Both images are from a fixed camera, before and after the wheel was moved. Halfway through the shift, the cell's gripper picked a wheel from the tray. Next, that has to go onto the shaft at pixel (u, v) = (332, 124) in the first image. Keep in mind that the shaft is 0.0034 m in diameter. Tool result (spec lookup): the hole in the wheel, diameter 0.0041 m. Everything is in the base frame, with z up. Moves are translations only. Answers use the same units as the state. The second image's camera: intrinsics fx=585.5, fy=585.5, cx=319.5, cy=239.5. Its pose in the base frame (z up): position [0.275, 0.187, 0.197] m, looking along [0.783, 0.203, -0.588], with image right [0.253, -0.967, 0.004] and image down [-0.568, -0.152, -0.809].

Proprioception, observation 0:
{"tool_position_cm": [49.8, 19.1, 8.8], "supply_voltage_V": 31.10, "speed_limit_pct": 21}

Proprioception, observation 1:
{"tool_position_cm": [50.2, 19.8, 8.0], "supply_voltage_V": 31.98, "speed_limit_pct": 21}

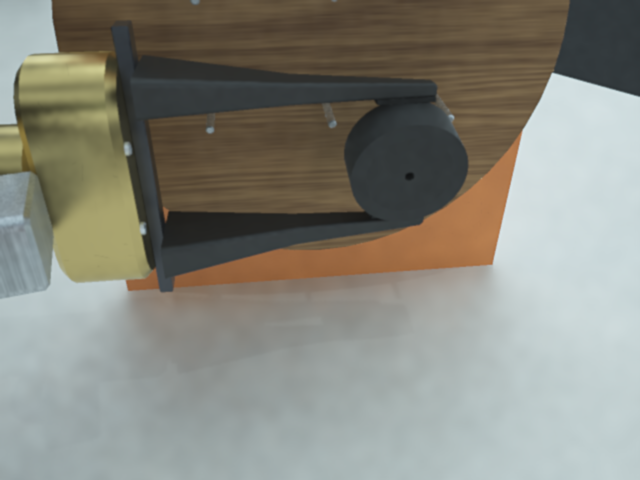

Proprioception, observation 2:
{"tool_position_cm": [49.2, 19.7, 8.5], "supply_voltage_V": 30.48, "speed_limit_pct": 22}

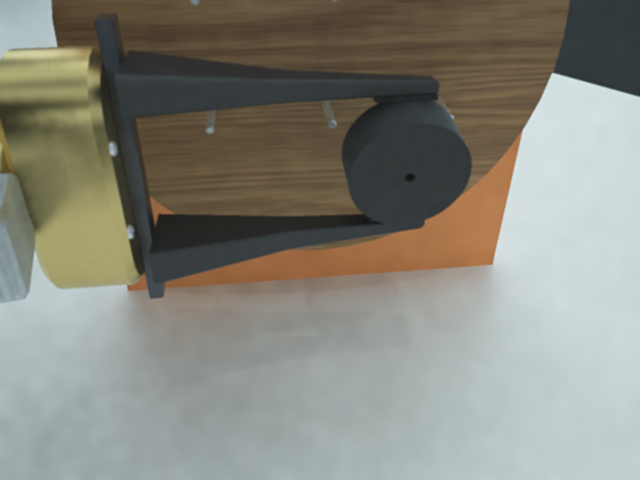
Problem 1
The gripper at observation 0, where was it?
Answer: [49.8, 19.1, 8.8]
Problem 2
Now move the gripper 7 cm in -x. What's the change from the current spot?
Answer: [-7.0, 0.0, 0.0]
